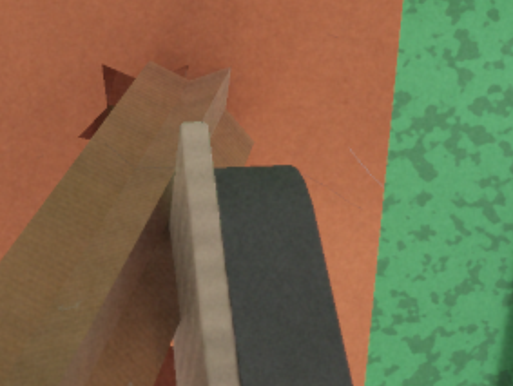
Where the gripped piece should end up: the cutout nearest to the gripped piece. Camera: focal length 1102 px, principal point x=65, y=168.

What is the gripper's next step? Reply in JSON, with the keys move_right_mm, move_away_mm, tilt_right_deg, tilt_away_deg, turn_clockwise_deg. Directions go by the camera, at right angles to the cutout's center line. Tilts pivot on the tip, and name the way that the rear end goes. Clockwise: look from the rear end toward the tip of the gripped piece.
{"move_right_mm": -3.5, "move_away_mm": 1.1, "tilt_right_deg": 11, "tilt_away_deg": -1, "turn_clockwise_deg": 0}
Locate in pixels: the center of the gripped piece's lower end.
x=189, y=116
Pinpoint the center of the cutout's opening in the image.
x=144, y=118
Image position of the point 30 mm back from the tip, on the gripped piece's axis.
x=73, y=319
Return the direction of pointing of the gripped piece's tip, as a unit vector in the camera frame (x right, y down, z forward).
[0.31, -0.41, 0.86]
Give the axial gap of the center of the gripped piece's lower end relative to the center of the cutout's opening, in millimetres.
1.0 mm
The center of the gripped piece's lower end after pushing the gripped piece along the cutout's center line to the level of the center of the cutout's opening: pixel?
x=189, y=111
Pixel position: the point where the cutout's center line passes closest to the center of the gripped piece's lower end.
x=143, y=123
